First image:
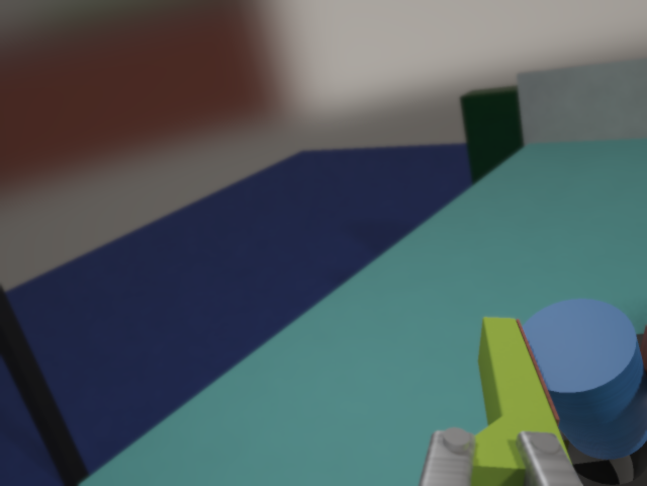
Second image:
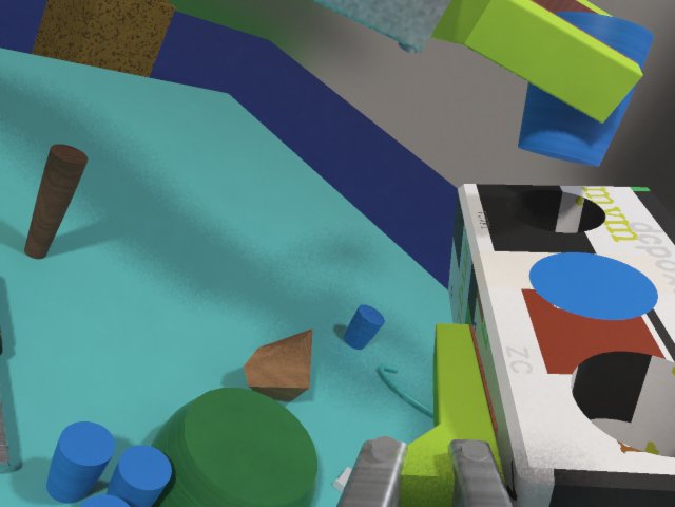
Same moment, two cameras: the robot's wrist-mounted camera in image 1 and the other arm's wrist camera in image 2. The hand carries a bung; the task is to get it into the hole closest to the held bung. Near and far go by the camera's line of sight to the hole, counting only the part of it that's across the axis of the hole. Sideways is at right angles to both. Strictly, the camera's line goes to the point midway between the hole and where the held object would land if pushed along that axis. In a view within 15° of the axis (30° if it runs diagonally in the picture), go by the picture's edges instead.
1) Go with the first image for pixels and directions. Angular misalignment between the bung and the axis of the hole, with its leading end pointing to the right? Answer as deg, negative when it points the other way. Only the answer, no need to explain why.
25
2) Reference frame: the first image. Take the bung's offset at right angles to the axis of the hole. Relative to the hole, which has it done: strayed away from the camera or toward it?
toward
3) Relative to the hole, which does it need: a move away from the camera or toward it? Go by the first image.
away
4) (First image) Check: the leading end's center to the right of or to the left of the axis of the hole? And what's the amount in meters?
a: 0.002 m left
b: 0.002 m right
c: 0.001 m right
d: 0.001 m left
d
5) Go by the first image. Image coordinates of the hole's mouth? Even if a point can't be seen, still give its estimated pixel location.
x=600, y=437
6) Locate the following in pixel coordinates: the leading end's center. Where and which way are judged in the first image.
x=605, y=421
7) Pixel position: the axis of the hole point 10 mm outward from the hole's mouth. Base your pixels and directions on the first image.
x=609, y=423
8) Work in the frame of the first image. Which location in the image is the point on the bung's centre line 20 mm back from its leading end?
x=586, y=376
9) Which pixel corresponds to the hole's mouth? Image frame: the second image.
x=555, y=210
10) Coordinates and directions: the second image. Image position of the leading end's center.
x=557, y=156
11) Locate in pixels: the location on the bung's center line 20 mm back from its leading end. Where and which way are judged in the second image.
x=580, y=81
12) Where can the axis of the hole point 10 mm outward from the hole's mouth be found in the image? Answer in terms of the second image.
x=561, y=176
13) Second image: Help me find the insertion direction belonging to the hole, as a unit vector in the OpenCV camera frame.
[0.01, 0.86, 0.51]
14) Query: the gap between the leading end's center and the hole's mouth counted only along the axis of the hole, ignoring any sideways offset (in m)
0.015 m
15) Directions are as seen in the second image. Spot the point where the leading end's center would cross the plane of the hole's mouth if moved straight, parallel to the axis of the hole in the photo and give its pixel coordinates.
x=548, y=205
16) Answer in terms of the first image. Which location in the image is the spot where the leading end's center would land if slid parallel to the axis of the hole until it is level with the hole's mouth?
x=593, y=443
